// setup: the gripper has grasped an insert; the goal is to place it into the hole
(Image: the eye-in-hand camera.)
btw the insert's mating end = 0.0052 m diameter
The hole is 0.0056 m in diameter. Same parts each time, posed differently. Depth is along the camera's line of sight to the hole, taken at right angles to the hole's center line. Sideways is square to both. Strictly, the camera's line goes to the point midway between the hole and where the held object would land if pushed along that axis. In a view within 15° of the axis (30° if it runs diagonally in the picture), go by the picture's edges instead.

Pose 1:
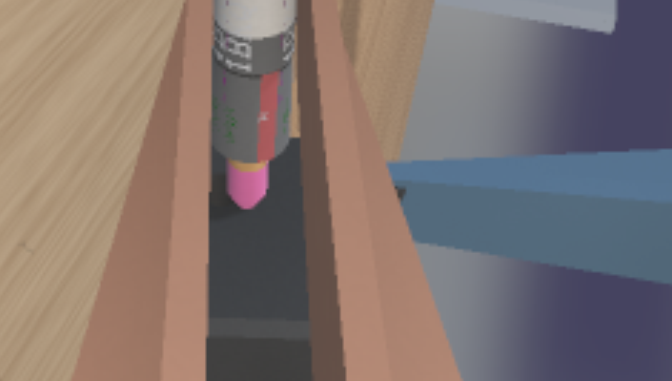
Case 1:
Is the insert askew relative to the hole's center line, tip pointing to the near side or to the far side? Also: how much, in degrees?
1 degree to the near side
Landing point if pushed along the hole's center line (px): (245, 203)

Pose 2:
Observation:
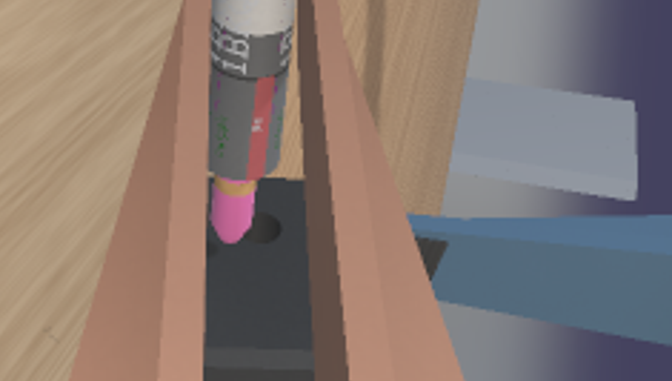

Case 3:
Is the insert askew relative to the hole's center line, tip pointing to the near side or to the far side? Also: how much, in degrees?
3 degrees to the near side
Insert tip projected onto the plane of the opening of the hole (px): (229, 249)

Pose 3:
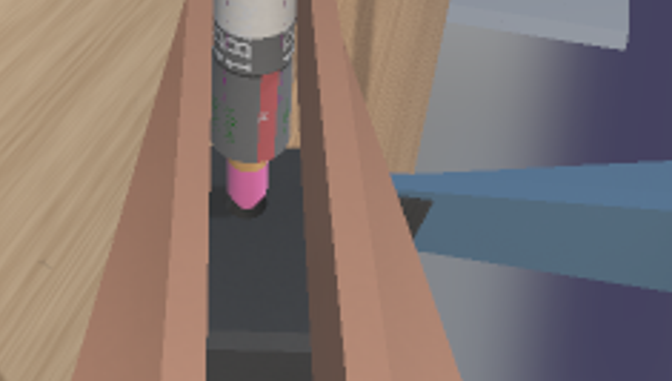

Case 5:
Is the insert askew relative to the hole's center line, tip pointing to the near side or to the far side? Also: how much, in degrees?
0 degrees
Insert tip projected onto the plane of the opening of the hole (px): (246, 201)

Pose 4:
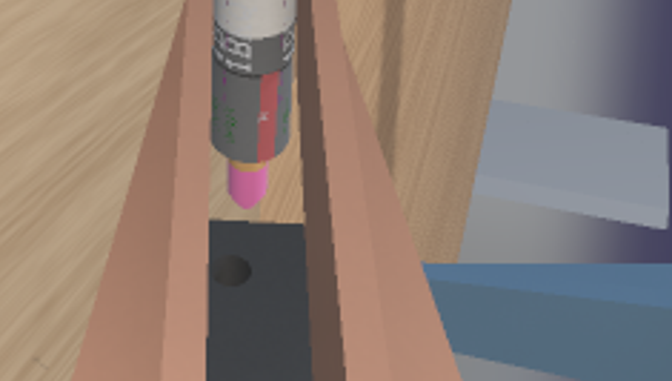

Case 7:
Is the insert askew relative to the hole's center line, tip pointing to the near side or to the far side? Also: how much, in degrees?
7 degrees to the far side
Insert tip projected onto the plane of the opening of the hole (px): (243, 265)

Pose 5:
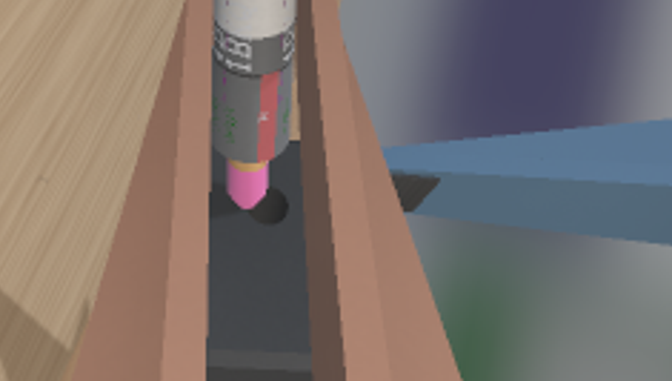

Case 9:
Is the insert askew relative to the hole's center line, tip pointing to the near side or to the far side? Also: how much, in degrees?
11 degrees to the near side
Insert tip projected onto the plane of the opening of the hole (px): (245, 204)

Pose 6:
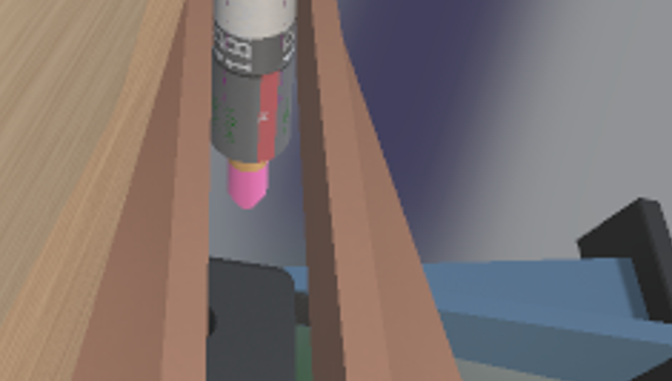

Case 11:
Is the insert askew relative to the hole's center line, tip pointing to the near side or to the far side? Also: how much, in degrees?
5 degrees to the near side
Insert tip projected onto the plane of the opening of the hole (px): (198, 299)

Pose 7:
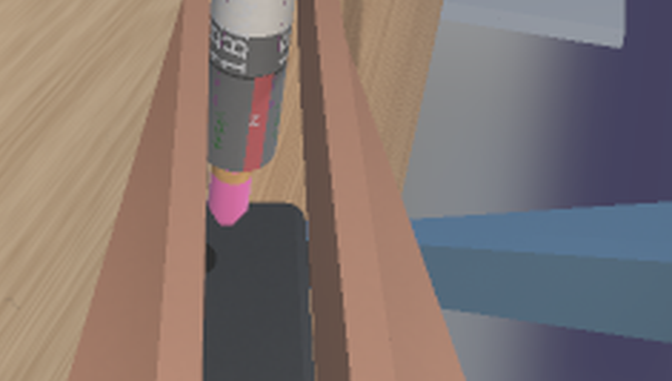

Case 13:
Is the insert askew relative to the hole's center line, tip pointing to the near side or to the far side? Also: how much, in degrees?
5 degrees to the near side
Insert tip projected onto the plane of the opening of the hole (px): (224, 263)
